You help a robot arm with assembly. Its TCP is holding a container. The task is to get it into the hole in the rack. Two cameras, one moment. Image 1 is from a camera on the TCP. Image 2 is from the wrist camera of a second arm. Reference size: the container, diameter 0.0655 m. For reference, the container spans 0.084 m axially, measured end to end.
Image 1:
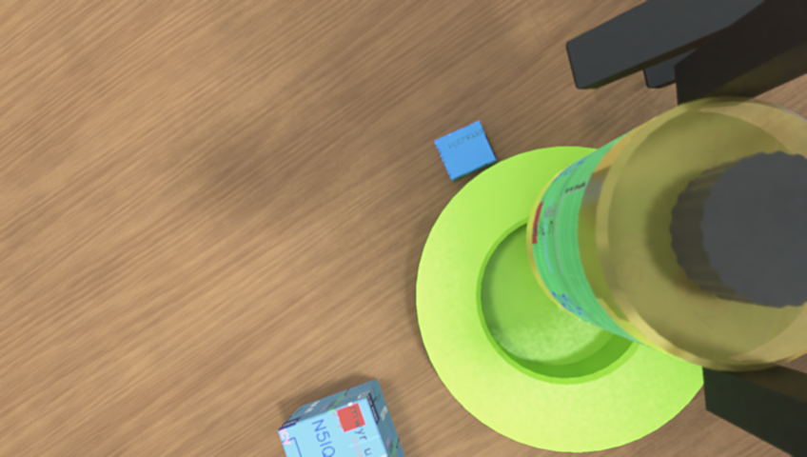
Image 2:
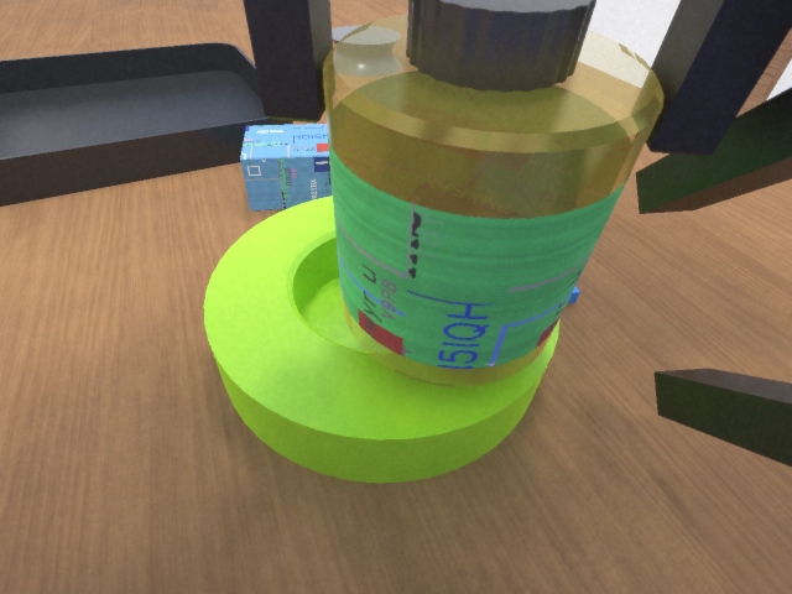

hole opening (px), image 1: (563, 296)
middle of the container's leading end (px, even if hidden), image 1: (609, 240)
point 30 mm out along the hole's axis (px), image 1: (584, 304)
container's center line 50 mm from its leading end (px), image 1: (685, 235)
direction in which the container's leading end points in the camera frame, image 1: [0.00, 0.05, 1.00]
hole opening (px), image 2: (384, 277)
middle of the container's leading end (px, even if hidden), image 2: (445, 298)
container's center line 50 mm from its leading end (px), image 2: (471, 156)
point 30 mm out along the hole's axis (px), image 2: (388, 206)
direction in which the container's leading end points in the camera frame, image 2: [-0.02, 0.68, 0.73]
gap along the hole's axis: 0.0092 m
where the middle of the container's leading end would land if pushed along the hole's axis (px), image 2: (442, 318)
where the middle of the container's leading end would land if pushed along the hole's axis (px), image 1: (602, 240)
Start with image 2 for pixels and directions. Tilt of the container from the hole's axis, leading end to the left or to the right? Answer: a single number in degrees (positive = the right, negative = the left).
0.5
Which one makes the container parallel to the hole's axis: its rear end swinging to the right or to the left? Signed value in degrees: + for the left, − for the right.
-0.5
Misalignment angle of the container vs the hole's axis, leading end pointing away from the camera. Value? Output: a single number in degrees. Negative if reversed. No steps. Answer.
4.4
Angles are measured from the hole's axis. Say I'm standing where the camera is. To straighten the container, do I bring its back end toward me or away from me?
Away
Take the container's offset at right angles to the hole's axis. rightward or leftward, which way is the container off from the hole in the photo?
rightward
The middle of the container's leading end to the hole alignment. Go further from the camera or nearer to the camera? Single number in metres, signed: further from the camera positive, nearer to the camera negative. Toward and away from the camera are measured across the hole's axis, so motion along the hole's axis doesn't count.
0.0175
